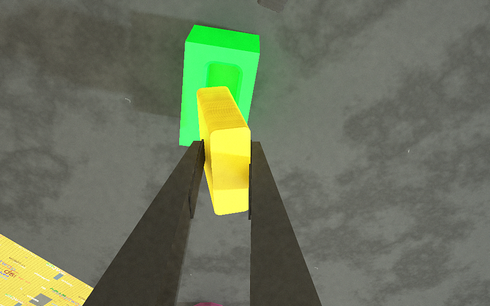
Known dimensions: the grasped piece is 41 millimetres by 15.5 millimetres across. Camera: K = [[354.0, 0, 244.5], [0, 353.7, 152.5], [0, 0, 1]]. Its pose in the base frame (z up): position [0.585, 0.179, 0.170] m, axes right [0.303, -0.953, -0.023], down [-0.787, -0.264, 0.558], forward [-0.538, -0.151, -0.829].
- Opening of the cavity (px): (219, 102)
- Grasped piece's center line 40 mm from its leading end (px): (230, 170)
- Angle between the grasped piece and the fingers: 15°
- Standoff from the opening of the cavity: 25 mm
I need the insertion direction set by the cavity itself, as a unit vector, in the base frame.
[0.00, 0.00, -1.00]
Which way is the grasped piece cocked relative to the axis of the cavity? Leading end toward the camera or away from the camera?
Away
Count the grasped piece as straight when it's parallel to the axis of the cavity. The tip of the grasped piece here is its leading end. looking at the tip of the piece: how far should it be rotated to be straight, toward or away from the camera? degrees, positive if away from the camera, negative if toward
-5°
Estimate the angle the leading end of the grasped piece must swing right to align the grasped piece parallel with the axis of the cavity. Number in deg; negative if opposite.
14
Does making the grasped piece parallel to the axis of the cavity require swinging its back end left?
Yes
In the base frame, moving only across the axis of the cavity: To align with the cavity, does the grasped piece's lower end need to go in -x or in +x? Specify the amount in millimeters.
0 mm
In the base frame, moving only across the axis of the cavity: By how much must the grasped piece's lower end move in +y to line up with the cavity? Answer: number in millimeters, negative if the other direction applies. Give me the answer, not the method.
0
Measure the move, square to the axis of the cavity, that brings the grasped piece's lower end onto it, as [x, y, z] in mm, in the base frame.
[0.4, -0.1, 0.0]
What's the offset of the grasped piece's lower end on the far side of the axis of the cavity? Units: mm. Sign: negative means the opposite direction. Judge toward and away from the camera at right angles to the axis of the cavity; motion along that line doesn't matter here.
0
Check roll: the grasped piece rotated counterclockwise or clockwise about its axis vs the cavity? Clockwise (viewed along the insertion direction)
Counterclockwise
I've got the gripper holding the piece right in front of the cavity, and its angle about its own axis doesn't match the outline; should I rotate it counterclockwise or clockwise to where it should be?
Rotate it 9° clockwise.
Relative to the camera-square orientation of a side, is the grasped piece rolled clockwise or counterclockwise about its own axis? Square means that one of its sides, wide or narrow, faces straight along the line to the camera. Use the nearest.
Clockwise
